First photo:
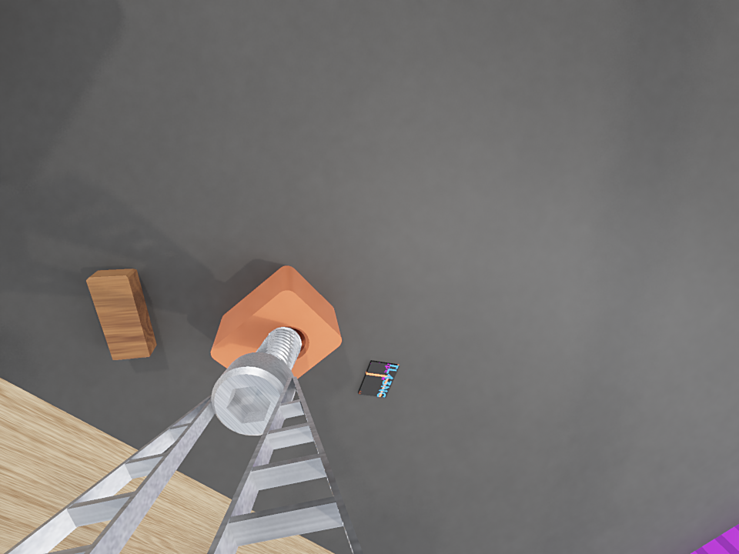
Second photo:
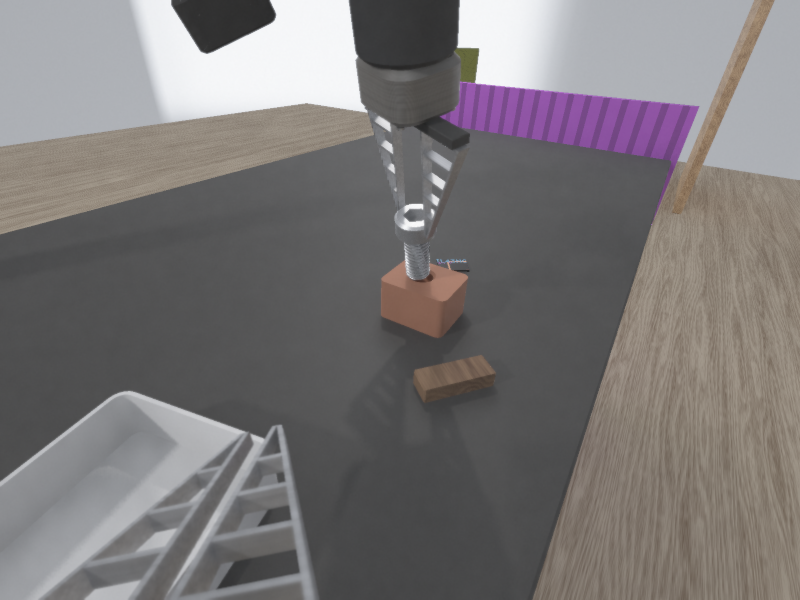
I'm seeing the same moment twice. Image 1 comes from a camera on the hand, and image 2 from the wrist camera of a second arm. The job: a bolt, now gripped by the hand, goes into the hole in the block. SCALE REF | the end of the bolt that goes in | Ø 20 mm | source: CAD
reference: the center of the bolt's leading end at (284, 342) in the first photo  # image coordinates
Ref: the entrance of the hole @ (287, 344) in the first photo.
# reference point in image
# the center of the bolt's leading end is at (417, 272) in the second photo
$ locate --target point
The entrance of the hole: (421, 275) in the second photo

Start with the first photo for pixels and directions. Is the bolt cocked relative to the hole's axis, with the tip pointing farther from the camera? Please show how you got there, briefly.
Tip at (284, 342)
50 mm back along its center line: (255, 392)
If it were straight, that would be at (283, 409)
The difference has a component of 15.5 px closer to the camera
At about 1.82 px/mm, that's 15.5 / 1.82 = 8.5 mm
Its back end leans asin(8.5 / 50) = 10° that way, so its tip points farther from the camera
Answer: yes
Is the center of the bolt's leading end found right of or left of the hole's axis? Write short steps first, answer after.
Tip at (284, 342), hole at (287, 344)
Gap along the axis ≈ 4.1 mm
Pushed straight in, it lands at (284, 338)
Its miss has a component of 3.4 px left
Scale that way ≈ 1.79 px/mm
Offset = 3.4 / 1.79 = 1.9 mm
Answer: left
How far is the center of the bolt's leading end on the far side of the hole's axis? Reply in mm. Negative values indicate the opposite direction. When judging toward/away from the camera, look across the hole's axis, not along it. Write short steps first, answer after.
The first photo: tip at (284, 342), hole at (287, 344)
The second photo: tip at (417, 272), hole at (421, 275)
Let g be the gap along the axis, d the offset away from the first photo's camera, and s the offset to the right in the first photo
s ≈ -1.9 mm
In the first photo it looks -1.0 mm out along the axis: 0.57 g + 0.82 d + 0.01 s = -1.0
In the second photo it looks 2.0 mm out along the axis: 0.87 g + 0.17 d + 0.46 s = 2.0
Solving: g = 4.1 mm, d = -4.0 mm
Answer: -4.0
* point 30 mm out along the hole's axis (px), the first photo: (288, 379)
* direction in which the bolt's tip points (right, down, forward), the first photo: [0.00, -0.23, 0.97]
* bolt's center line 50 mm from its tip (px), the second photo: (415, 224)
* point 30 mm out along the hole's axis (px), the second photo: (424, 242)
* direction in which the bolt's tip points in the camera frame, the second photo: [0.06, 0.66, 0.75]
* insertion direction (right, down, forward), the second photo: [-0.04, 0.84, 0.55]
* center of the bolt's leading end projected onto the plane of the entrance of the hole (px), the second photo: (417, 276)
